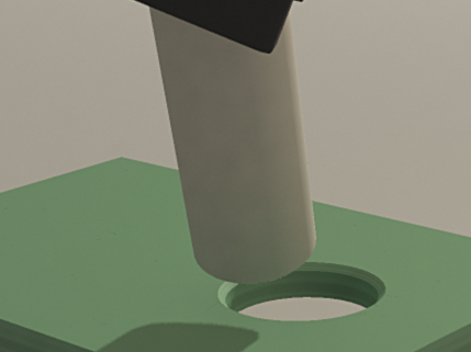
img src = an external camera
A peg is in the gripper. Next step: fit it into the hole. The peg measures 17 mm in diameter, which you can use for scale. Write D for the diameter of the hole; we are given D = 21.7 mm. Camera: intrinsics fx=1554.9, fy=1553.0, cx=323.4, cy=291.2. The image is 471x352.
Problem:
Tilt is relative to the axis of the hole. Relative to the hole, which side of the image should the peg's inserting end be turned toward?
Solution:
Left
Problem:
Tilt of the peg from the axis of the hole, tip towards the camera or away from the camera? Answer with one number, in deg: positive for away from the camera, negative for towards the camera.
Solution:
20
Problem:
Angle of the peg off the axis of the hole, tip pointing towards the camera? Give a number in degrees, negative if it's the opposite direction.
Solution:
-20
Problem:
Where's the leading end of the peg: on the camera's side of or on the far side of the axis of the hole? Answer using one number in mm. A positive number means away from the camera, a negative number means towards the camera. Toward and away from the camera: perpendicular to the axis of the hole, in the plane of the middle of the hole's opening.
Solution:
-2
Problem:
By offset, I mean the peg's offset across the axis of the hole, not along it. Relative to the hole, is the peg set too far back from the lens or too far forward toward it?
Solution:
Too far forward toward the lens, 2 mm.
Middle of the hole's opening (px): (301, 290)
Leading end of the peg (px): (255, 248)
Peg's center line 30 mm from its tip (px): (228, 63)
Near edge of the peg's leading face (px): (257, 283)
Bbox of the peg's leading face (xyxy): [200, 214, 310, 283]
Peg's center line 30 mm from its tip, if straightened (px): (246, 31)
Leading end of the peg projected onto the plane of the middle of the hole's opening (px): (257, 296)
